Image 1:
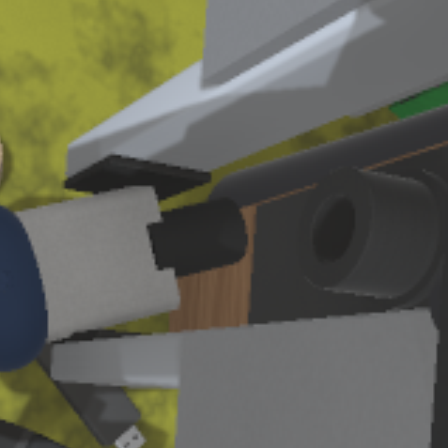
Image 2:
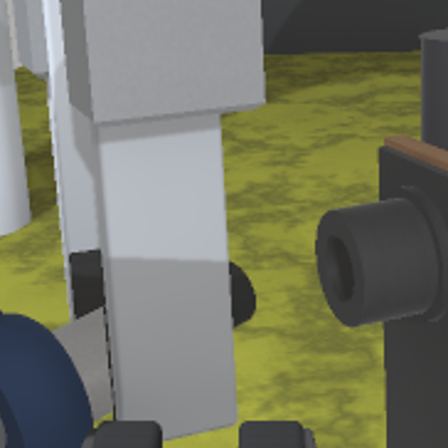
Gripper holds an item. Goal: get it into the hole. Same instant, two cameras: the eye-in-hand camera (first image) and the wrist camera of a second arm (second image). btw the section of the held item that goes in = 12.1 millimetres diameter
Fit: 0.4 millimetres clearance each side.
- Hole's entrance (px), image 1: (331, 228)
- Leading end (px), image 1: (232, 229)
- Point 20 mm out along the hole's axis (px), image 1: (242, 213)
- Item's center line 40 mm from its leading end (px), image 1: (22, 280)
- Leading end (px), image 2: (236, 289)
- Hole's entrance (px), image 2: (338, 268)
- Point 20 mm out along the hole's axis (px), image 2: (243, 287)
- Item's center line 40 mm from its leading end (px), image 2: (50, 385)
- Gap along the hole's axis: 22.6 mm
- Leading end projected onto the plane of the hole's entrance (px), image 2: (346, 268)
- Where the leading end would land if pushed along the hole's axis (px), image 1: (334, 246)

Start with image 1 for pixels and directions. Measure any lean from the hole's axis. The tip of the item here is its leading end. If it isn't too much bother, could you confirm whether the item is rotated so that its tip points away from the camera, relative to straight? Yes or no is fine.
No

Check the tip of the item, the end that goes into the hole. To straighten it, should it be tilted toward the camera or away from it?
Away from it

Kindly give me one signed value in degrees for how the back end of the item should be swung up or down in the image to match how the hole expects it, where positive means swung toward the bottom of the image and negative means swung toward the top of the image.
-20°

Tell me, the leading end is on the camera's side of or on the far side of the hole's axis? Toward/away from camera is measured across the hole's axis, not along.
Camera's side

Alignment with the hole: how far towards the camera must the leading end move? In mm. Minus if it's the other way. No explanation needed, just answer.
-2.1

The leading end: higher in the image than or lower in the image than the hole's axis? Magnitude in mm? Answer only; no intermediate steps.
Lower, 3.2 mm

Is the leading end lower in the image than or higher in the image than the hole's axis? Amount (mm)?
Lower, 3.2 mm

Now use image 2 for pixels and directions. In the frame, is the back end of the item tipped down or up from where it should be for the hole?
down

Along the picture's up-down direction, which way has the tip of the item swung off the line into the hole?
Upward
